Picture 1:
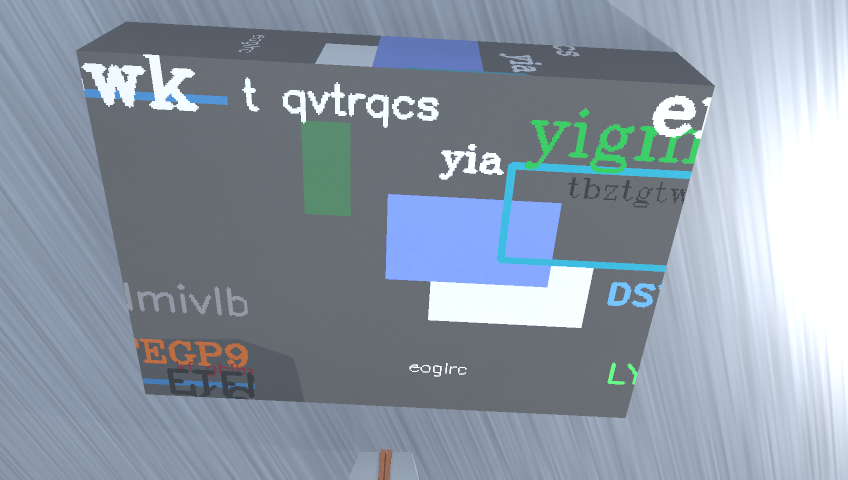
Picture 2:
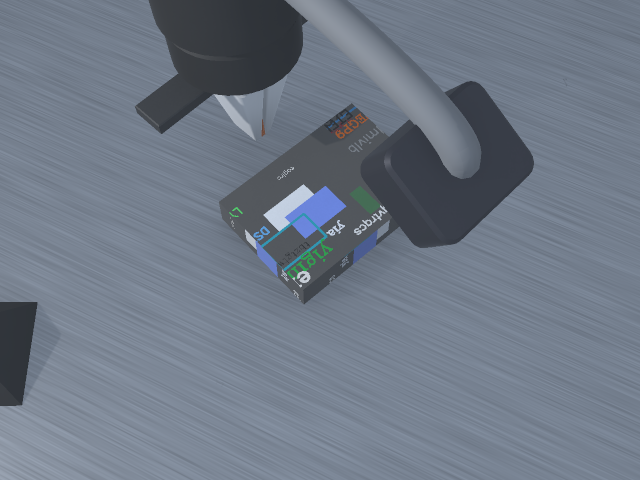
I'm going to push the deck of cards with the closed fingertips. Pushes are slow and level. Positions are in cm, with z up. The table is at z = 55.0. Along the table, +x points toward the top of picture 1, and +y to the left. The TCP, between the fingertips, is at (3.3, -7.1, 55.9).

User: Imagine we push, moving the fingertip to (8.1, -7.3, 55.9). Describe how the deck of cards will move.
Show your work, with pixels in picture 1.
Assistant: The push goes from (387, 475) to (392, 280).
In picture 1, it goes mostly up.
The center of mass is at (394, 234).
The push's line passes through the center of mass.
Pushing up, through the center of mass, slides it with almost no turn.
Answer: It slides along with almost no turn.

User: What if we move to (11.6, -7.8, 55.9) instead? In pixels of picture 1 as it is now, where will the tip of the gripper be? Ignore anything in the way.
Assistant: (421, 77)

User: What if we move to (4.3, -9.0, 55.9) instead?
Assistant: (478, 441)
